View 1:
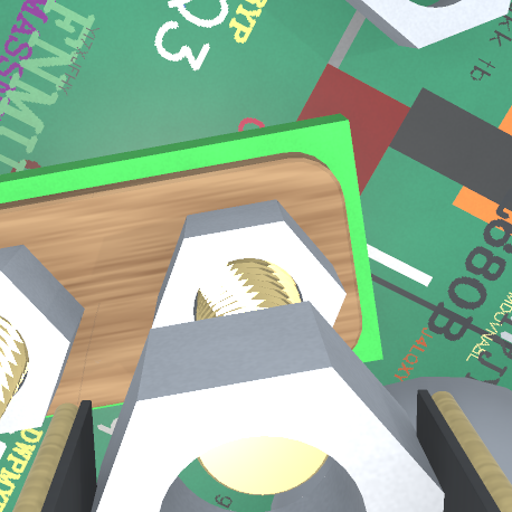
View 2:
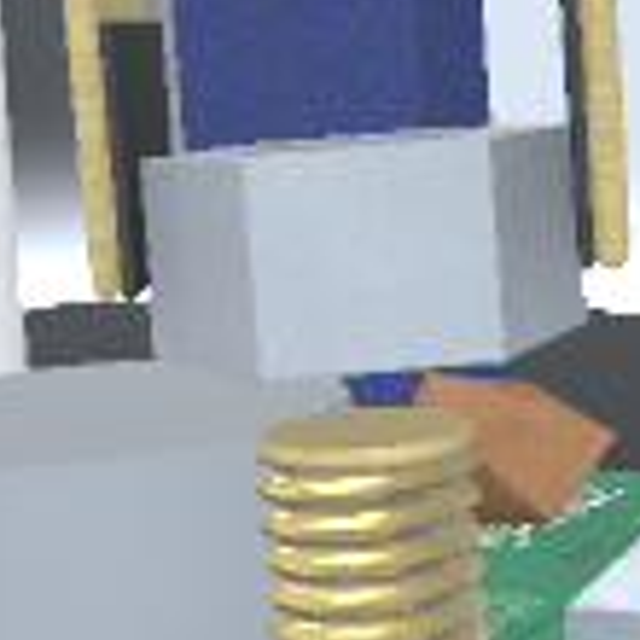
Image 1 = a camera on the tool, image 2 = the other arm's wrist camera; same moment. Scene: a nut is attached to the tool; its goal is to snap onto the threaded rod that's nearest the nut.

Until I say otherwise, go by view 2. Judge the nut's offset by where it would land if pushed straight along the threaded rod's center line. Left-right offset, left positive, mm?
-1.4 mm
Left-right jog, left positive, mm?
1.4 mm
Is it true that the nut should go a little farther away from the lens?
Yes
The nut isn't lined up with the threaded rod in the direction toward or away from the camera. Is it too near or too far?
Too near
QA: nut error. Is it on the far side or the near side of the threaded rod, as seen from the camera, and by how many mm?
Near side, 5.7 mm
